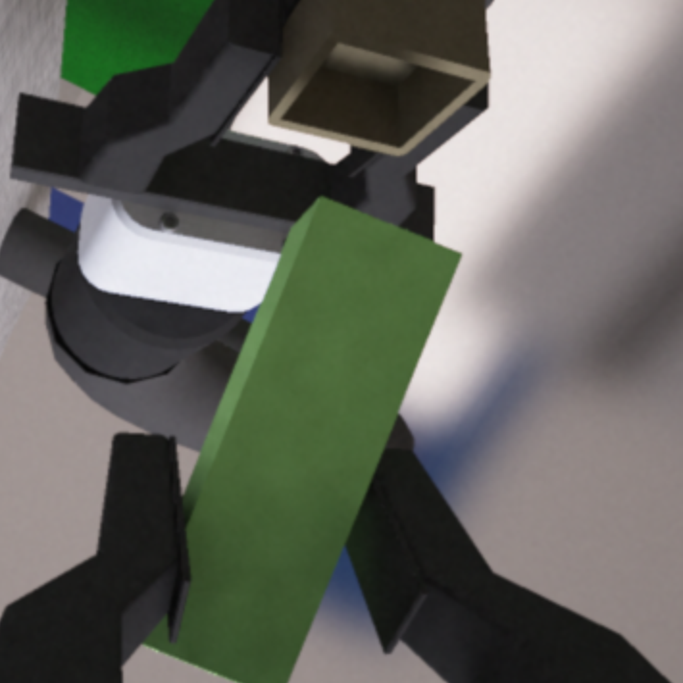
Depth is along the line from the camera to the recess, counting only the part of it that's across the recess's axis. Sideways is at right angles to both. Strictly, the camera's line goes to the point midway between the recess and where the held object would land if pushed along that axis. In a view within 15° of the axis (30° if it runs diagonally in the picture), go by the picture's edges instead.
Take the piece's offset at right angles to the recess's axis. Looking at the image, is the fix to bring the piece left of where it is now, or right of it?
The fix is to bring it right.
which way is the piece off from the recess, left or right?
left
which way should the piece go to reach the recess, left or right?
right
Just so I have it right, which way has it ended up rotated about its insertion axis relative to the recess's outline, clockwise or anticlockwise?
Anticlockwise
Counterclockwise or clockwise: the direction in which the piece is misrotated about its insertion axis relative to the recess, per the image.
counterclockwise
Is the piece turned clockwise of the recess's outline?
No.
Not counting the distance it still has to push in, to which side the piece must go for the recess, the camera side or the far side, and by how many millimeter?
To the far side, 1.2 mm.
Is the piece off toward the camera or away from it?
toward
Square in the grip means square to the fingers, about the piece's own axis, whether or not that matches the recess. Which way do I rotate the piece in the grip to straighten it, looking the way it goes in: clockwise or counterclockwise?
clockwise
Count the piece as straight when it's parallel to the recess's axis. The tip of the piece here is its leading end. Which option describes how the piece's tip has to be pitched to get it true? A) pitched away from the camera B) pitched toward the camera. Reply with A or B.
A
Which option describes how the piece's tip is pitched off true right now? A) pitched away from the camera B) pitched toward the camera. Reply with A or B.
B
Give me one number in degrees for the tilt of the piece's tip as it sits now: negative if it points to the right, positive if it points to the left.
-22°
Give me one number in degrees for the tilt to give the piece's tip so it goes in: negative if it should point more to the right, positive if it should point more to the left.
+22°
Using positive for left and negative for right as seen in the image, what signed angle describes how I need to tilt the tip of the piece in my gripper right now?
22°
